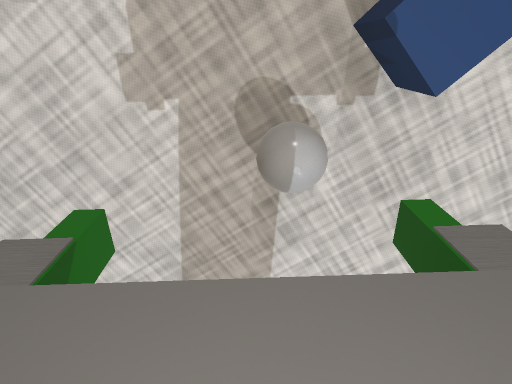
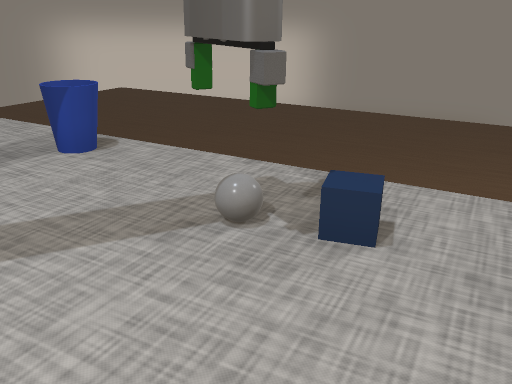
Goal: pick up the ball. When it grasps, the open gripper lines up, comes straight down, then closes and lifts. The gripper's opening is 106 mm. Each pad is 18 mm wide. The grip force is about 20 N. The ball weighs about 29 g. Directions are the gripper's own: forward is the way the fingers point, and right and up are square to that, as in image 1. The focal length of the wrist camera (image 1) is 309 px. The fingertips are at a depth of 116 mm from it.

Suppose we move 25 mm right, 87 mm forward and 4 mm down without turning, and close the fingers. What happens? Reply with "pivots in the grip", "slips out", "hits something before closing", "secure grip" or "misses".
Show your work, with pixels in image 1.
Open fingertips: [208, 161] and [375, 156]
Their height above the table: 23 mm
Way in: clear.
The fingers overlap it by 22 mm from their tips.
Width at the pads: 44 mm
Once gripped, the pads press on it about 10° from head-on.
Weight: about 29 g
Center of mass: [291, 157], 1 mm horizontally from the middle of where it's gripped
The pads can hold that.
Answer: secure grip
